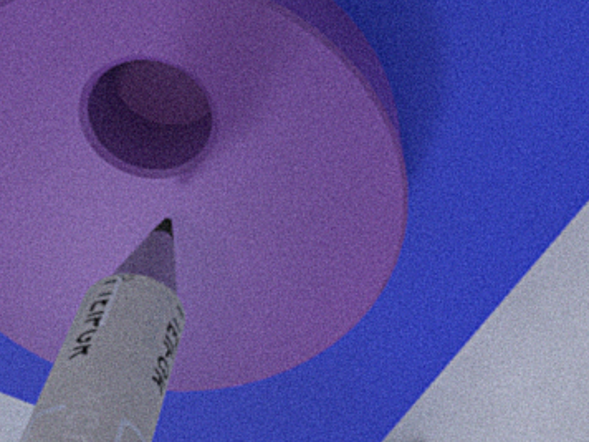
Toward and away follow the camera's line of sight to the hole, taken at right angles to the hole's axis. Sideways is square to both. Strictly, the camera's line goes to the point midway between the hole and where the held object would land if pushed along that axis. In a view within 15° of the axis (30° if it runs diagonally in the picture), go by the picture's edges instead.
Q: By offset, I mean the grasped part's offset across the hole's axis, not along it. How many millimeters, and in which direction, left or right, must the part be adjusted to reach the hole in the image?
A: 10 mm, left
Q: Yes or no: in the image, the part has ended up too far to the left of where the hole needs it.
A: No
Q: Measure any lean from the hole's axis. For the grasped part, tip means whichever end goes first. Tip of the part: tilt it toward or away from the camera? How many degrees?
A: Away, 3°
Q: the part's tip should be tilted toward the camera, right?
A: no
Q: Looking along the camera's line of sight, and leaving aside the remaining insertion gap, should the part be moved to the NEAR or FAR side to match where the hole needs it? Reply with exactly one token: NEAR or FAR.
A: NEAR
